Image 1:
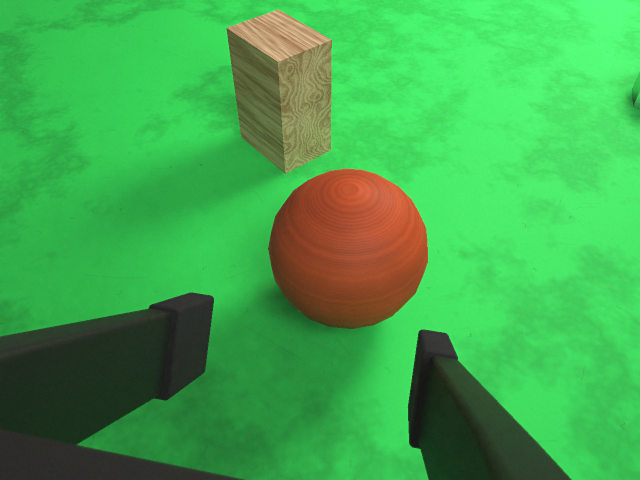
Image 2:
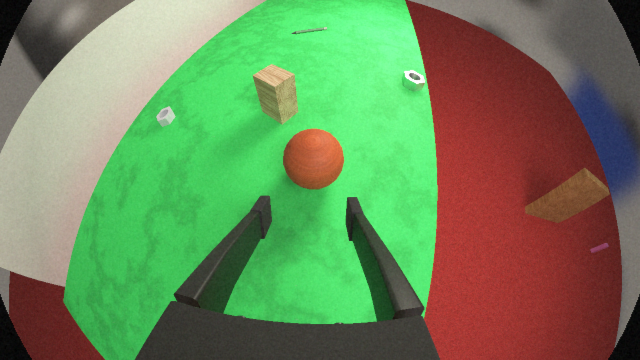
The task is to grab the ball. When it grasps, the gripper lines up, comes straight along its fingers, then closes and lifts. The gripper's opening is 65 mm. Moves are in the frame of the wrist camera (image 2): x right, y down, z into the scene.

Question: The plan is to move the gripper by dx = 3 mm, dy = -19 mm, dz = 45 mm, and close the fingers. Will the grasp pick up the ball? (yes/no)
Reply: no

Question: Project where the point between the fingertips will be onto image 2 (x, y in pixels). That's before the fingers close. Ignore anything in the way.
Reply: (313, 186)
